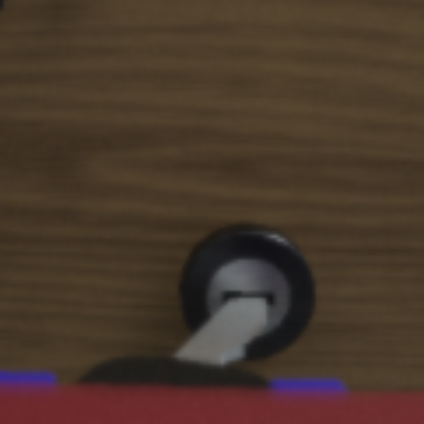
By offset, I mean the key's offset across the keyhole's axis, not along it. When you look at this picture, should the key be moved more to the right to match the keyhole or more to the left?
left
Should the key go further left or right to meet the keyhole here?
left
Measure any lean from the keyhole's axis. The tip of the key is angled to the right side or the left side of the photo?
It is angled to the right side.
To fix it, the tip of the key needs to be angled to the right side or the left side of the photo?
It needs to be angled to the left side.
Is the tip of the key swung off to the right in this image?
Yes.
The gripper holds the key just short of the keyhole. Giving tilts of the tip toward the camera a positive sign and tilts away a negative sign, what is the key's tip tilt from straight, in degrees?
-6°
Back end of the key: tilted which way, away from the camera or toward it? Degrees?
Toward the camera, 6°
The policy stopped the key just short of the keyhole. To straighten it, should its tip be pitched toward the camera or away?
Its tip should be pitched toward the camera.
